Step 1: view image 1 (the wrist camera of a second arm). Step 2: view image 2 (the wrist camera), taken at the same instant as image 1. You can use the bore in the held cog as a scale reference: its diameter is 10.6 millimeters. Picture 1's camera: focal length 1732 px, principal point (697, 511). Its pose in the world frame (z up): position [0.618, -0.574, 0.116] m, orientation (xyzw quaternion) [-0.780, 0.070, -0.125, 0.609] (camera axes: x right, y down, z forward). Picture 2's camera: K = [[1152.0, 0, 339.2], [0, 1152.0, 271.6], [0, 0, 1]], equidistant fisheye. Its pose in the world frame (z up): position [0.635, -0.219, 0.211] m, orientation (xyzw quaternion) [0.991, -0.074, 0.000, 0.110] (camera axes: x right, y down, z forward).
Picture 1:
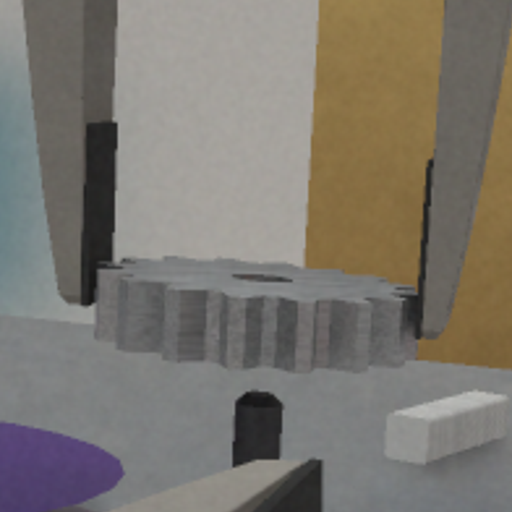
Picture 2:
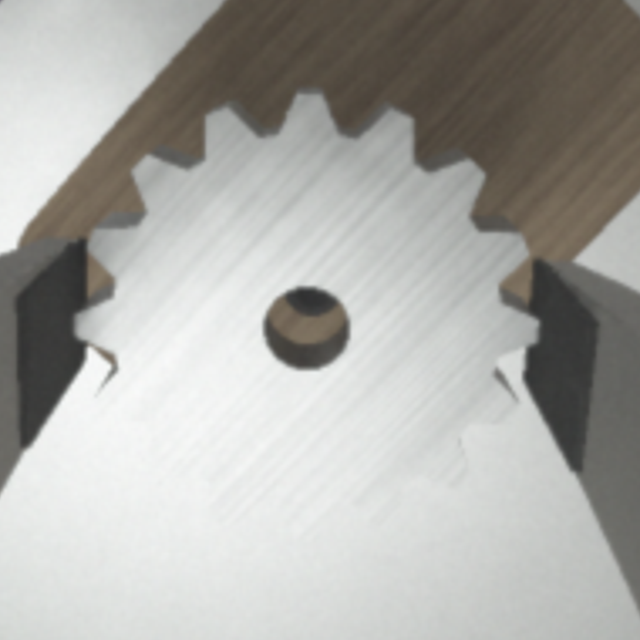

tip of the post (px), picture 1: (259, 393)
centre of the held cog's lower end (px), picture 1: (258, 344)
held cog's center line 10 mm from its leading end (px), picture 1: (261, 289)
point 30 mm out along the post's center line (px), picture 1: (268, 227)
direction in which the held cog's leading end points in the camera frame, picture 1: [-0.11, 0.97, 0.23]
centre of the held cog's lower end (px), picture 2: (307, 304)
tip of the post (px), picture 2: (312, 290)
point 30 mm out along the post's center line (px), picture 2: (311, 352)
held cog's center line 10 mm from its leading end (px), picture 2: (306, 324)
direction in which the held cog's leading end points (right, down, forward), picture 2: [-0.02, -0.22, 0.98]
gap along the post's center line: 9 mm
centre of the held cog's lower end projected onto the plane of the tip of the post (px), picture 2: (308, 288)
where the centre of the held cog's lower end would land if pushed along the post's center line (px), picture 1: (256, 393)

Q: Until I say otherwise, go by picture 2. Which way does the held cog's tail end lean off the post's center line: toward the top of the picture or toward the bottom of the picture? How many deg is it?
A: 0 degrees

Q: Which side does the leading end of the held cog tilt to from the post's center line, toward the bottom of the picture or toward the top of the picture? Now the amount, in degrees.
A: 0 degrees

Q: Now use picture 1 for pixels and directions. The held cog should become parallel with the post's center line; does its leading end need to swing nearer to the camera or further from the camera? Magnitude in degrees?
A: 0 degrees

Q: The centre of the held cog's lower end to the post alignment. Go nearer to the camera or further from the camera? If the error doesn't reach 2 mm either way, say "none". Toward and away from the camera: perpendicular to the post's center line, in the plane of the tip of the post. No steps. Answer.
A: none

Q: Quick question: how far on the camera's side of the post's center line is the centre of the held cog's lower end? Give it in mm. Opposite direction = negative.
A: 0
